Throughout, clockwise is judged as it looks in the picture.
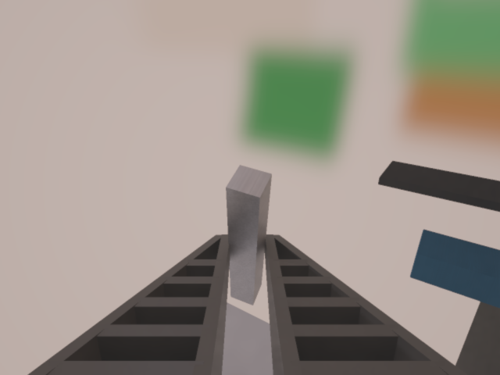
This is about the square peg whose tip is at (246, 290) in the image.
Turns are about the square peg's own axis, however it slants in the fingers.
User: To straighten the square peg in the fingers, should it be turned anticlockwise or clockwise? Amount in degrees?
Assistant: anticlockwise, 21.8°
